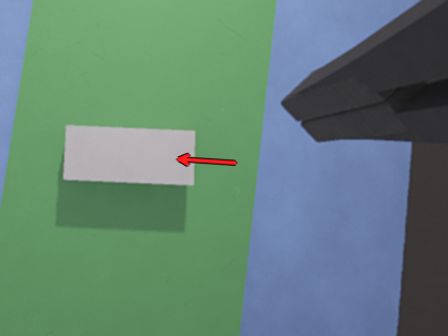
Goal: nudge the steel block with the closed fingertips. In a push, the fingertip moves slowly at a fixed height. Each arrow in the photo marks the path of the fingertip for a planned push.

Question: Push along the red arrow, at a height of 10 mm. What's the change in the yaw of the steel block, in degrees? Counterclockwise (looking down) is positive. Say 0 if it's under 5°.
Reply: 0
